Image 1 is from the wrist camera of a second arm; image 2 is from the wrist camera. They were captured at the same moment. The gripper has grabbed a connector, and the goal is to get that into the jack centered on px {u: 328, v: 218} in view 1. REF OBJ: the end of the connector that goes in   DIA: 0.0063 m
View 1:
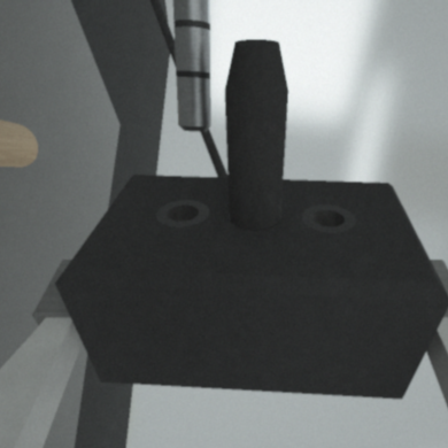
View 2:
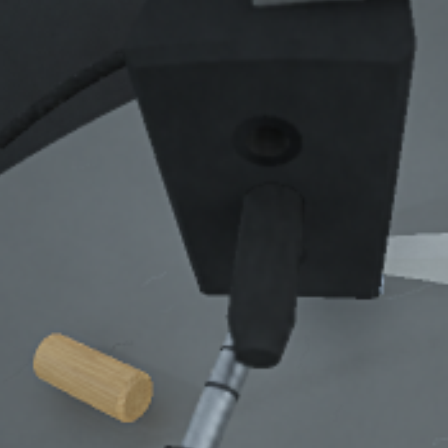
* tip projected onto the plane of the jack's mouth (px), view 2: [262, 242]
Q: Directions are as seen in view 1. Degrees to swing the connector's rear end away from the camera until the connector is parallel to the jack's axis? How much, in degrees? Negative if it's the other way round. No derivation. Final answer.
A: -15
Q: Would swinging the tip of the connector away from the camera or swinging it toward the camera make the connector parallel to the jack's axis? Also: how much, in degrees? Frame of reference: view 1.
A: away, 15 degrees
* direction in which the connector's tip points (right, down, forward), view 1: [-0.04, 0.90, 0.43]
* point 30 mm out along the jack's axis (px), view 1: [354, 58]
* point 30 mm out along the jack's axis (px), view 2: [246, 294]
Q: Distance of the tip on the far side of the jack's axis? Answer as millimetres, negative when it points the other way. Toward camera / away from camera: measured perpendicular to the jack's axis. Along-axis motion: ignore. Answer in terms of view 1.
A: 3.8
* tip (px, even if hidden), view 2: [254, 313]
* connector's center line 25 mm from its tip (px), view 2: [204, 433]
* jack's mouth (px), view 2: [267, 141]
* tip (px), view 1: [194, 130]
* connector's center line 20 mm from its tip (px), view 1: [191, 5]
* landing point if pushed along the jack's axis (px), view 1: [202, 206]
